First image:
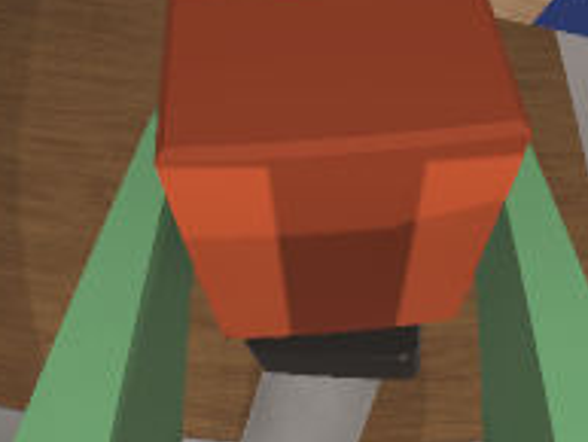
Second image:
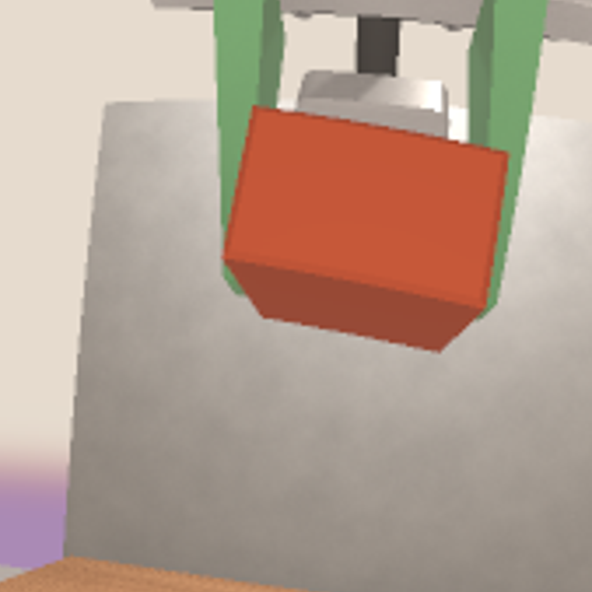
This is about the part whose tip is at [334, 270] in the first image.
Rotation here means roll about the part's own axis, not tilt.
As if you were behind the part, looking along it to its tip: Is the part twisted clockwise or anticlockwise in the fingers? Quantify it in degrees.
6 degrees anticlockwise
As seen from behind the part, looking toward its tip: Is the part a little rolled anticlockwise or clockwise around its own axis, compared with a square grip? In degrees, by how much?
6 degrees anticlockwise
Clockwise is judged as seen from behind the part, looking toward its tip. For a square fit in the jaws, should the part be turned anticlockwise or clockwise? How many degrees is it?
6 degrees clockwise
